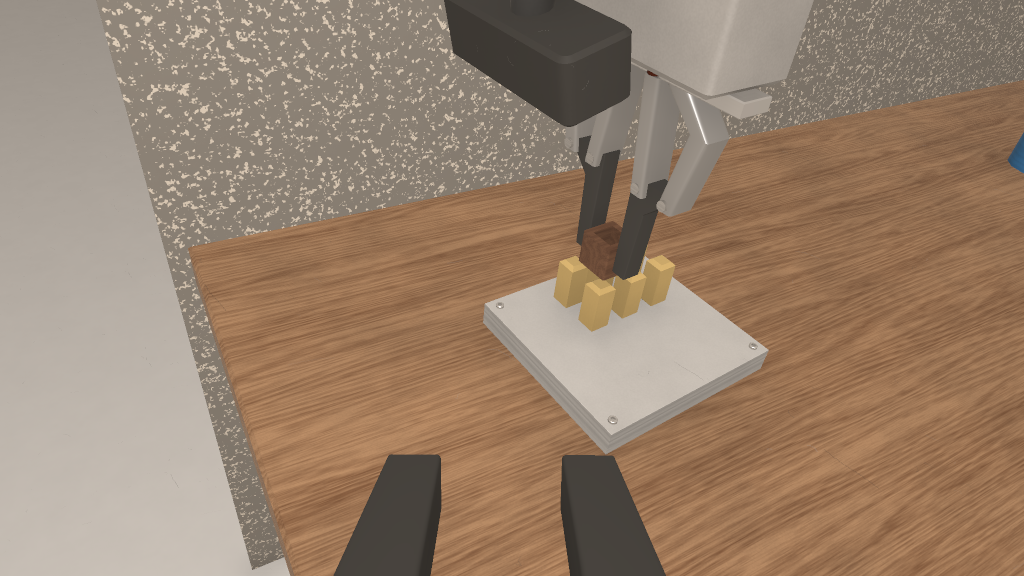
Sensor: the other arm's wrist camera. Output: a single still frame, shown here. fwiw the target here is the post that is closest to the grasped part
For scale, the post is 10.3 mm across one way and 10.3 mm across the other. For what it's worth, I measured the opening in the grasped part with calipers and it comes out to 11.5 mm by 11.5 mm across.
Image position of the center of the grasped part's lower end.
(604, 265)
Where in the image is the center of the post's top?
(601, 283)
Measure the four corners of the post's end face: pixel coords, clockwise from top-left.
(591, 281), (602, 277), (611, 285), (600, 289)
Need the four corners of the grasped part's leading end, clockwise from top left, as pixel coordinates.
(577, 260), (606, 250), (632, 270), (602, 281)
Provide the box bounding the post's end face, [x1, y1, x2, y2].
[591, 277, 611, 289]
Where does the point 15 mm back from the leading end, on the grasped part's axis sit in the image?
(610, 238)
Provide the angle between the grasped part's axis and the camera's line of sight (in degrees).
55°
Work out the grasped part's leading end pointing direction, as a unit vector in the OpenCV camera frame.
[-0.09, 0.78, 0.62]
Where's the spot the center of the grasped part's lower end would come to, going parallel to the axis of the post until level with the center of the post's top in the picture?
(600, 283)
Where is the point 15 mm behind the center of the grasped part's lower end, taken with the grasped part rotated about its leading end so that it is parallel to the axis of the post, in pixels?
(610, 238)
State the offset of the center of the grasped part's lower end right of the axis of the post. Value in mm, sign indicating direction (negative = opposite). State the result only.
-0.3
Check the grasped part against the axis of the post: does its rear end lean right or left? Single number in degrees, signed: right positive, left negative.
0
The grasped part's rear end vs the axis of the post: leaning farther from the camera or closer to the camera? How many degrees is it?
0°
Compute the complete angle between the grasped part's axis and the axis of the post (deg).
0°
